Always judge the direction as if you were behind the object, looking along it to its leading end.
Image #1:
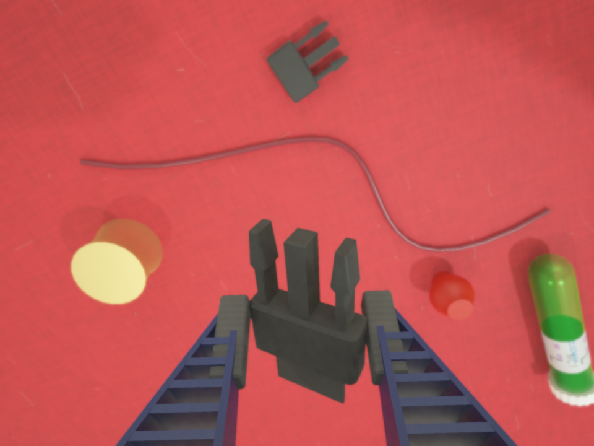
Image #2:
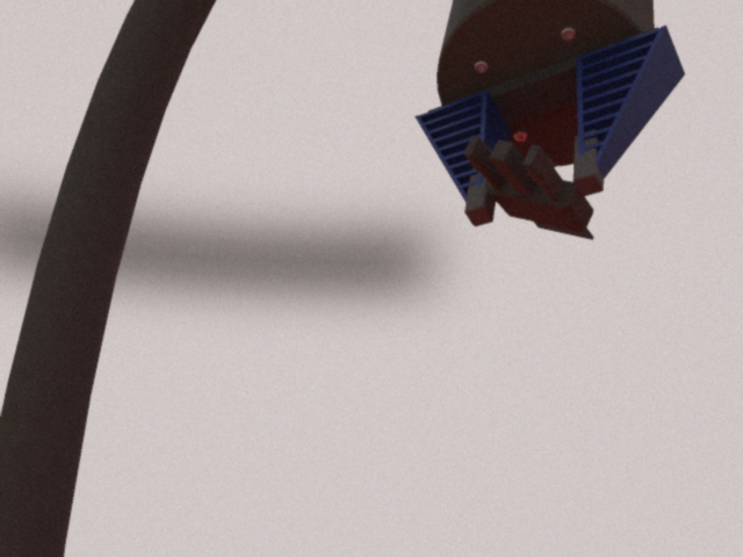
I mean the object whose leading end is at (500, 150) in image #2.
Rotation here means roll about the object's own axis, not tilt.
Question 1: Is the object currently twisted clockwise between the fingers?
no
